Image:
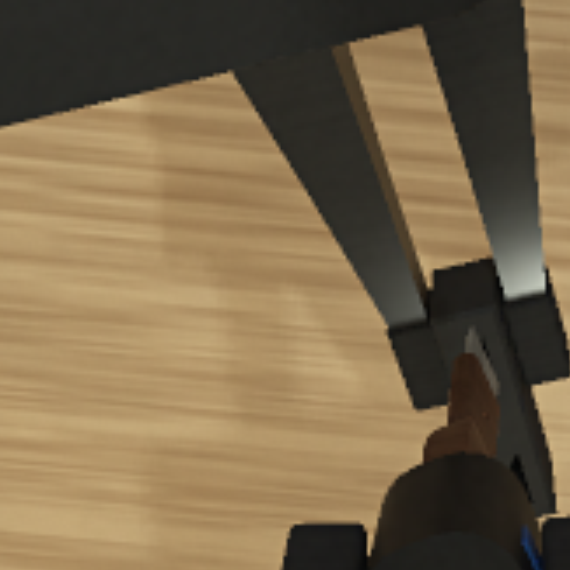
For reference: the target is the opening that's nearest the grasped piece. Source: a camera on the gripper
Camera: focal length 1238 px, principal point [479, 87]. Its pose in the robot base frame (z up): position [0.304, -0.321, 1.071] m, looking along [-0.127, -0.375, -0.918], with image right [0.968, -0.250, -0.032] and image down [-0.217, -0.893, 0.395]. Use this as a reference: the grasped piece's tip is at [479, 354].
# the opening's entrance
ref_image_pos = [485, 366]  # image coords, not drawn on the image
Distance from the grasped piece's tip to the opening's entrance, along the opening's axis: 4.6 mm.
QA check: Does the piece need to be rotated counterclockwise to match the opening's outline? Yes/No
No
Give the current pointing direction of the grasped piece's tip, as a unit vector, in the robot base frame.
[-0.04, -0.21, -0.98]
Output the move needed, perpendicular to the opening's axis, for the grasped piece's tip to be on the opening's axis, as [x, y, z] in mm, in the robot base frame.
[-0.4, -5.8, 0.1]
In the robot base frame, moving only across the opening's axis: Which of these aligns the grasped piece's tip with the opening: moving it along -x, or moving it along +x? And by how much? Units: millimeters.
-x, 0.4 mm
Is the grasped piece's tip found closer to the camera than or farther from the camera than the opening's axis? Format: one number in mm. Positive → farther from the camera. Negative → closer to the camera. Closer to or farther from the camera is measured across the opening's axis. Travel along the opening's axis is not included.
-5.7
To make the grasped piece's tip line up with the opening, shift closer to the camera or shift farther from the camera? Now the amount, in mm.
farther, 5.7 mm
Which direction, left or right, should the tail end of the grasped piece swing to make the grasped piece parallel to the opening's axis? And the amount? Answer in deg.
right, 3 degrees
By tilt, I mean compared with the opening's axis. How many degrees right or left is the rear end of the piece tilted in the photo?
3° left.
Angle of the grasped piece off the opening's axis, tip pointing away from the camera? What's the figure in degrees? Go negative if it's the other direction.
11
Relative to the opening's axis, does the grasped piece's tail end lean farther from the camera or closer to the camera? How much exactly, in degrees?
closer, 11 degrees
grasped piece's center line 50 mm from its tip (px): [464, 507]
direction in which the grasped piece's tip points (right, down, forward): [0.04, -0.19, 0.98]
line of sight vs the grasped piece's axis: 23 degrees
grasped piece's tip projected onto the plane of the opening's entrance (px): [479, 339]
